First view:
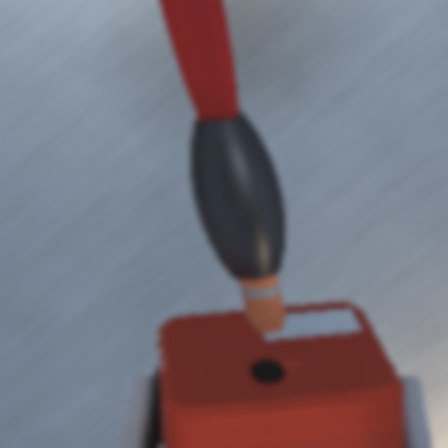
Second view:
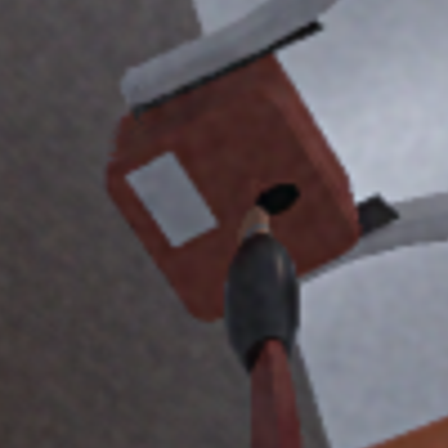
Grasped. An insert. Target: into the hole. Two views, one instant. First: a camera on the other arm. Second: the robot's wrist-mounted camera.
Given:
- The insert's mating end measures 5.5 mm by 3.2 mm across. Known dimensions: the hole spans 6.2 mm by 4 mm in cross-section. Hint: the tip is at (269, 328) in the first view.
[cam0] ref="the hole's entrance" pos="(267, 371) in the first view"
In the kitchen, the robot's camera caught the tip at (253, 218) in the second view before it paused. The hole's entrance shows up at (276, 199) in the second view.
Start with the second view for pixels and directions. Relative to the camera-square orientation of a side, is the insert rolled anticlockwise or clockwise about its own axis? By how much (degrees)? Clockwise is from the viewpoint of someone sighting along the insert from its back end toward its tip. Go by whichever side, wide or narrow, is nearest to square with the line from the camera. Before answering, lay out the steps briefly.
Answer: Across its tip, its midline runs from (245, 216) to (261, 220)
Square to the camera, that would run from (244, 219) to (262, 217)
So it's rolled about 25° clockwise
Answer: Clockwise, 25°
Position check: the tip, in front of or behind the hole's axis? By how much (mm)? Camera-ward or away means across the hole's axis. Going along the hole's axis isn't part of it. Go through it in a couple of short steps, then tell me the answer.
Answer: The second view: tip at (253, 218), hole at (276, 199)
The first view: tip at (269, 328), hole at (267, 371)
Let g be the gap along the axis, d the offset away from the second view's camera, and s the offset to the right in the second view
s ≈ -3.1 mm
In the second view it looks 2.1 mm out along the axis: 0.43 g + 0.9 d + 0.02 s = 2.1
In the first view it looks 4.6 mm out along the axis: 0.9 g + 0.14 d - 0.42 s = 4.6
Solving: g = 3.6 mm, d = 0.7 mm
Answer: Behind, 0.7 mm
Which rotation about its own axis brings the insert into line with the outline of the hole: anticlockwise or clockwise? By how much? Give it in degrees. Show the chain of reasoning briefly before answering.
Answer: Across its tip, its midline runs from (245, 216) to (261, 220)
Matched to the hole, that would run from (249, 212) to (257, 224)
So it's rolled about 40° anticlockwise
Answer: Clockwise, 40°
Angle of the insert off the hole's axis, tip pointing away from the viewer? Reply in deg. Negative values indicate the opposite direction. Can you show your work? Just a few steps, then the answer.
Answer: If it were straight, the insert would be seen about 26° from end-on
It's seen about 38° from end-on
Its back end leans 38 - 26 = 12° away from the viewer, so its tip points toward the viewer
Answer: -12
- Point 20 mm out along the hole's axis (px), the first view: (261, 198)
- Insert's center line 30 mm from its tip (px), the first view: (208, 73)
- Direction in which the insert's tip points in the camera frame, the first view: [0.22, 0.97, 0.12]
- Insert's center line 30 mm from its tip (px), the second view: (269, 389)
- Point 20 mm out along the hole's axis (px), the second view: (284, 275)
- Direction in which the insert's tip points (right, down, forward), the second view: [-0.09, -0.53, 0.84]
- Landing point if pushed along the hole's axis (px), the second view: (252, 206)
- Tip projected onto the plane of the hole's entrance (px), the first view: (270, 358)
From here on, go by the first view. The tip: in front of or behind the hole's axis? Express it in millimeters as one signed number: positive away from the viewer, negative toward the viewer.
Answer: 3.2
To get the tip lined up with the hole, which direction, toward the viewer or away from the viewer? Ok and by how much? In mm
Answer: Toward, 3.2 mm
